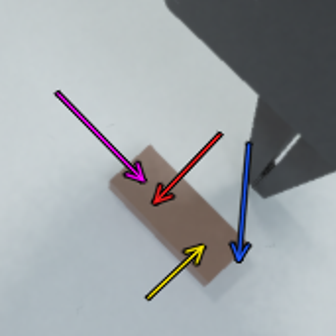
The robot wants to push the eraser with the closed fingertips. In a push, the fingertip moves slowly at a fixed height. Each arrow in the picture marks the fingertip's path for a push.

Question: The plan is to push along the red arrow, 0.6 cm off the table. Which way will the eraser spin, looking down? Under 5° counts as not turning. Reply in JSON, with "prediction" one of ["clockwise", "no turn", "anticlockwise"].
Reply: {"prediction": "anticlockwise"}
